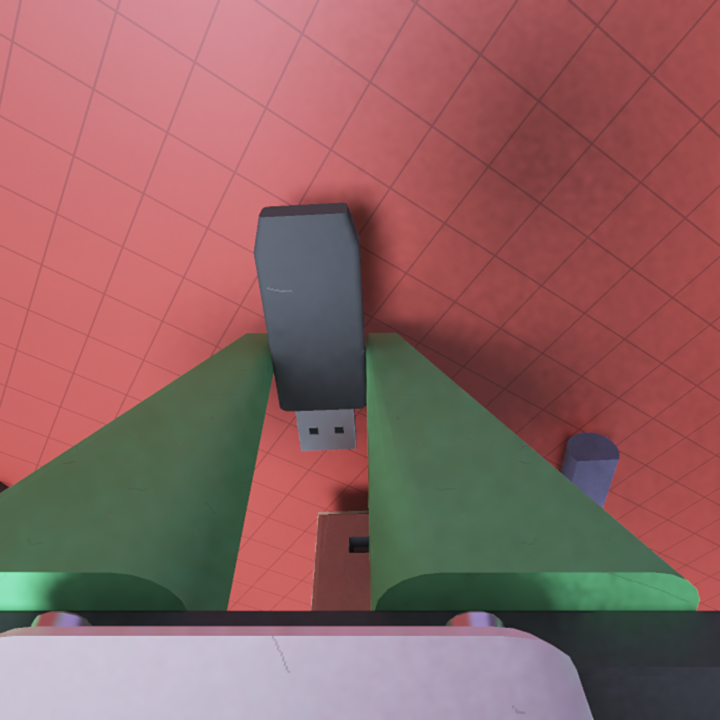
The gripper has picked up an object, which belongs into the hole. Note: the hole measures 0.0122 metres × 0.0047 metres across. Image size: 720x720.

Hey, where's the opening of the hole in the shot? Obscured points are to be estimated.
(372, 544)
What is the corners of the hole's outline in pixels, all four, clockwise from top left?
(348, 536), (396, 535), (397, 551), (348, 553)
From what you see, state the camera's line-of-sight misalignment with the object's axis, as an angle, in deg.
47.8
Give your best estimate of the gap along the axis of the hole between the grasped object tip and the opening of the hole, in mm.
35.7
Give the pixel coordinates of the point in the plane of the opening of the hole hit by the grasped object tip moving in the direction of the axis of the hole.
(341, 539)
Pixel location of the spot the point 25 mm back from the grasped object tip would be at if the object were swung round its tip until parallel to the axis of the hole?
(317, 351)
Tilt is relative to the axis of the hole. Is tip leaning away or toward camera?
toward
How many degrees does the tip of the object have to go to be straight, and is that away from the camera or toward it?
3.9°, away from the camera
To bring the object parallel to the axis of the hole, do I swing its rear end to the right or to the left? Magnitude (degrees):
0.7° left
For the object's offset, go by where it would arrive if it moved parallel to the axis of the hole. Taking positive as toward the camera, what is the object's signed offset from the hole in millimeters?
-2.4 mm
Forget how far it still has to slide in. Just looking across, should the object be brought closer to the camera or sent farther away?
closer
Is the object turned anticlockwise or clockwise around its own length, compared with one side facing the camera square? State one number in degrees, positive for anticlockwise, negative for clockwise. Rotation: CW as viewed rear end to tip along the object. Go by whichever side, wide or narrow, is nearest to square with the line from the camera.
-7.0
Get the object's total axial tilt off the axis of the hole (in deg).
3.9
